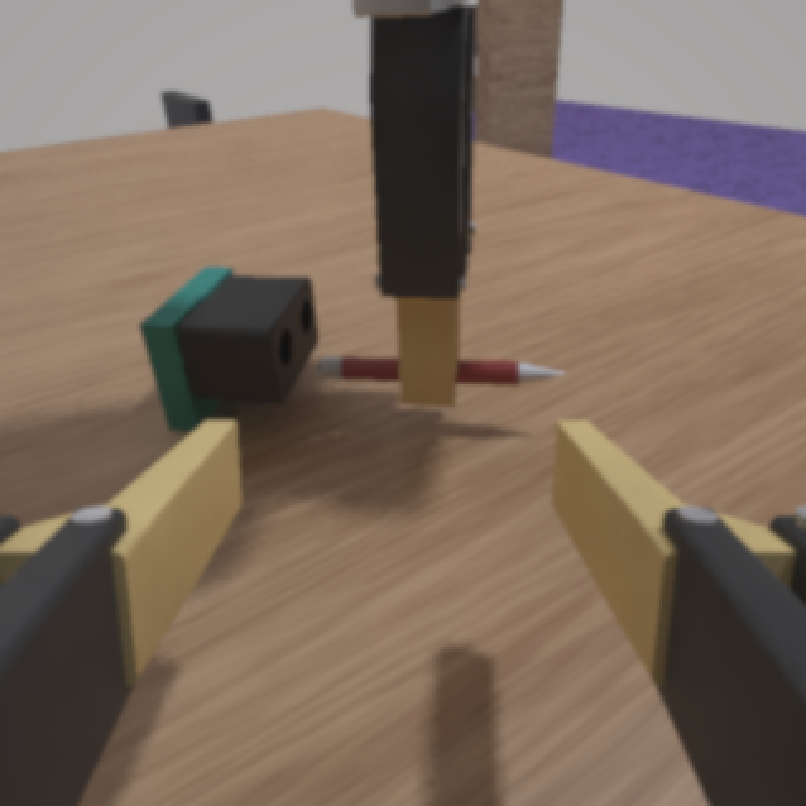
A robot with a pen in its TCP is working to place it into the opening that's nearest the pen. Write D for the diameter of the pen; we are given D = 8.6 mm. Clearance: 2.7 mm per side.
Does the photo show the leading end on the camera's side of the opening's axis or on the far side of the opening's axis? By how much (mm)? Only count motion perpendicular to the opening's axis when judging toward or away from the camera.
Unclear from this view: somewhere between 0.0 mm and 12.0 mm to the far side. A closer look or another angle would help.
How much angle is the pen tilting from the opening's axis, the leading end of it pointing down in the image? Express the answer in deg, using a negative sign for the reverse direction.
1
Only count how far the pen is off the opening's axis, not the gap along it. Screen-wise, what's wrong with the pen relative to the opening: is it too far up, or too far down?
It's too far down on the screen.
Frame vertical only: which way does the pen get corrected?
Toward the top
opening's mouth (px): (286, 347)
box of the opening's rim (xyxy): [279, 328, 292, 366]
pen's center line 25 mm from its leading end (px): (387, 369)
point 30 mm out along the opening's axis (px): (367, 350)
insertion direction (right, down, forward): [-0.99, -0.05, 0.16]
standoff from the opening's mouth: 11.8 mm
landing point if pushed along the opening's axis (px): (290, 366)
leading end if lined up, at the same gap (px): (317, 348)
